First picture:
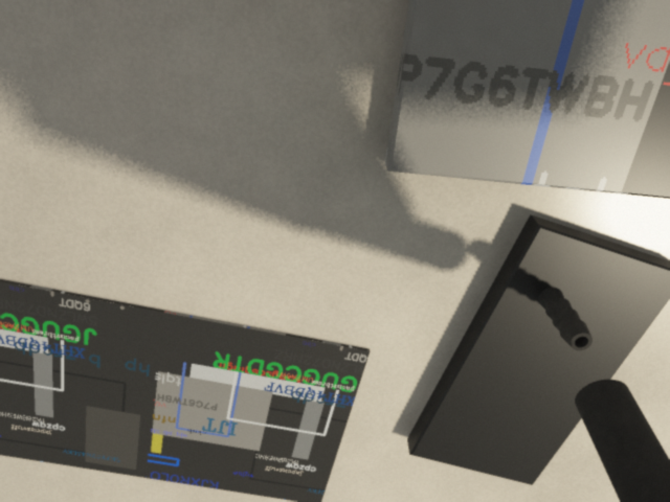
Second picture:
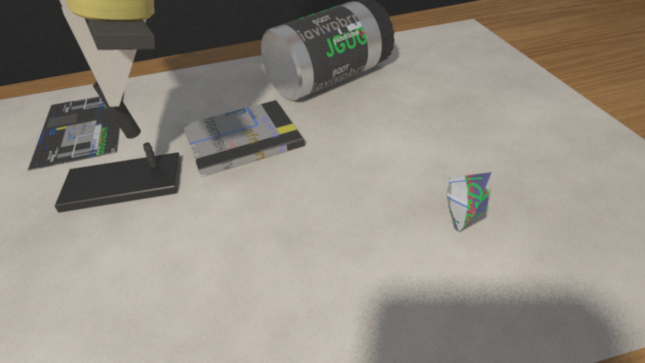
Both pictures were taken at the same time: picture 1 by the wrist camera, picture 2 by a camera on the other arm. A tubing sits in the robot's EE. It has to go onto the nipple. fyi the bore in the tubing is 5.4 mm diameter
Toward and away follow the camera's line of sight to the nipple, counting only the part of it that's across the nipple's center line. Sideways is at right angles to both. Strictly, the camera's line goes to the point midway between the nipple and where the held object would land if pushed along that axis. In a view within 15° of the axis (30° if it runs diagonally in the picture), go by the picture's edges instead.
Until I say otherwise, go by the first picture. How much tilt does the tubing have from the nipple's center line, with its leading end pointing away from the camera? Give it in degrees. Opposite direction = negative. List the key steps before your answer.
If it were straight, the tubing would be seen about 48° from end-on
It's seen about 57° from end-on
Its tail end leans 57 - 48 = 9° away from the camera, so its leading end points toward the camera
Final answer: -9

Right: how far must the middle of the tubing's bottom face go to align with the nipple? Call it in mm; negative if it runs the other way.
+2.3

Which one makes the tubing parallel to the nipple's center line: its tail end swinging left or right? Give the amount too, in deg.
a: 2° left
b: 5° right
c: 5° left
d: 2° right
b

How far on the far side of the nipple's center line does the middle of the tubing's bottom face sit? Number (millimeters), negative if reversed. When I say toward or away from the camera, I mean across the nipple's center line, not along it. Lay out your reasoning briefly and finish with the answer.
The first picture: leading end at (600, 395), nipple at (581, 342)
The second picture: leading end at (133, 134), nipple at (146, 144)
Let g be the gap along the axis, d the offset away from the first picture's camera, and s the offset to the right in the first picture
s ≈ -2.3 mm
In the first picture it looks 8.7 mm out along the axis: 0.69 g + 0.73 d + 0.01 s = 8.7
In the second picture it looks 7.3 mm out along the axis: 0.86 g - 0.32 d - 0.4 s = 7.3
Solving: g = 8.8 mm, d = 3.7 mm
Final answer: +3.7

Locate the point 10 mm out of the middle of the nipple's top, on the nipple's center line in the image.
(607, 379)

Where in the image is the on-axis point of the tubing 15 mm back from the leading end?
(644, 480)

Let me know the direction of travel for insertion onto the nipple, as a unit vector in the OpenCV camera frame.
[0.00, -0.44, 0.90]

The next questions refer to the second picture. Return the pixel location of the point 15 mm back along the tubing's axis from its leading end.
(120, 112)

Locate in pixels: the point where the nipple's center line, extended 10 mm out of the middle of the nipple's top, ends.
(140, 129)

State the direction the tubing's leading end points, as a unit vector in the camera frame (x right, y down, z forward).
[0.21, 0.70, 0.69]

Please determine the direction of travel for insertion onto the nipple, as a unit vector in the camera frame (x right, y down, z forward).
[0.07, 0.77, 0.63]

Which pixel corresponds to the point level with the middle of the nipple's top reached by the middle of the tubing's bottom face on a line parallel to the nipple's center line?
(138, 147)

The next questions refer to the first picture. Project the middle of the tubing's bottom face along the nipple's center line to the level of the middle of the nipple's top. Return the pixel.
(578, 361)
